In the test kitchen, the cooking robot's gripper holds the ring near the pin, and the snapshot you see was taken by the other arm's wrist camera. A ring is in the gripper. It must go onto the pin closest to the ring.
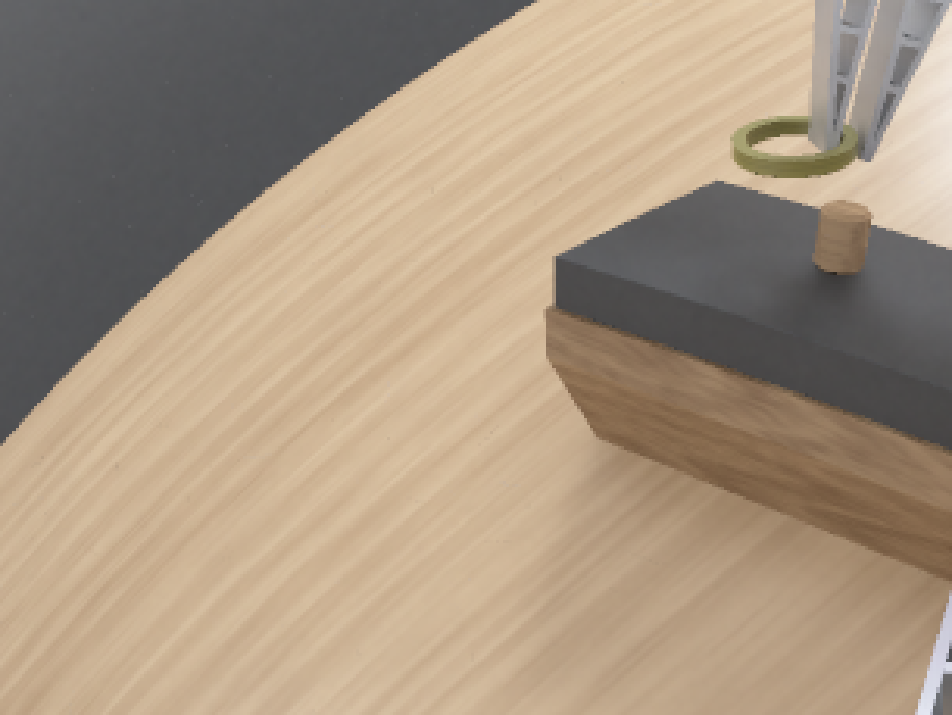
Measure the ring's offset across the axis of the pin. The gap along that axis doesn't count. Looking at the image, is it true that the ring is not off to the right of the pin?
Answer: Yes
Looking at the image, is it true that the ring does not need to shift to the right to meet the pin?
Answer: No
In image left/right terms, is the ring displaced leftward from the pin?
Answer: Yes
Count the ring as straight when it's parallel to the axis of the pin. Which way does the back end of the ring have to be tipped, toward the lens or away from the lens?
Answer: Away from the lens
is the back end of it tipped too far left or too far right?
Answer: left
